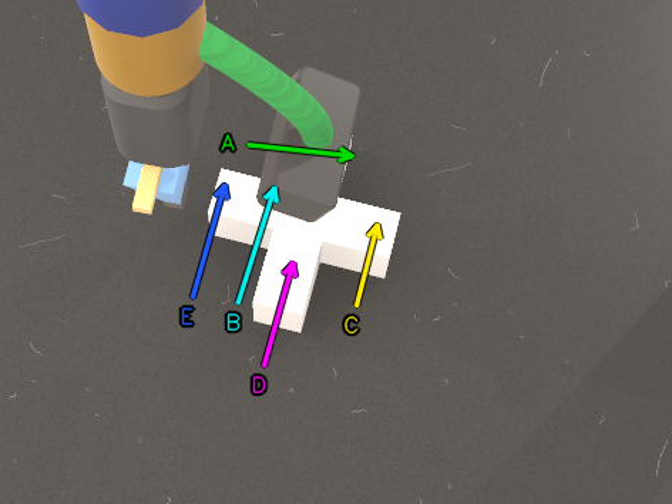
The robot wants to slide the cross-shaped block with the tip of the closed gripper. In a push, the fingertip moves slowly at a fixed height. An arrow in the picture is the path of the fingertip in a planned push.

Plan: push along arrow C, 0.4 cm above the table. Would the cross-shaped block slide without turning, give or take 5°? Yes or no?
No

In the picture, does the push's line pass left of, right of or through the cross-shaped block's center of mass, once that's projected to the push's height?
Right of it
